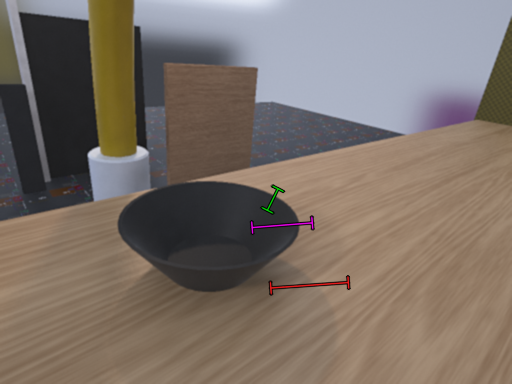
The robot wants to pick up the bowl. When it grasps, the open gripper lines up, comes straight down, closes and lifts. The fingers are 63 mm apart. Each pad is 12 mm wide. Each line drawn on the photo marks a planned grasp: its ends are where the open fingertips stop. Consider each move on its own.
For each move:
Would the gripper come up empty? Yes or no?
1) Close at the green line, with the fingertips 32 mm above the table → Yes
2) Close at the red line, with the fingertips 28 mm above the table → Yes
